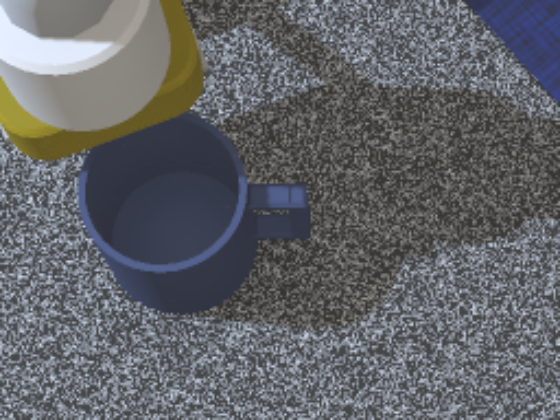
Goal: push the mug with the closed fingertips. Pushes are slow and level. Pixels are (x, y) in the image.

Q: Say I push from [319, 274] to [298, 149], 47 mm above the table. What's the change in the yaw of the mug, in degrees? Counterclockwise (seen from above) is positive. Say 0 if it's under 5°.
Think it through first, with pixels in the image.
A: In the image, it goes mostly up.
The center of mass is at [186, 219]. Projected to the push's height, it's at [185, 215].
The push's line passes right of the center of mass.
Pushing up, right of the center of mass, turns it counterclockwise.
Answer: 37
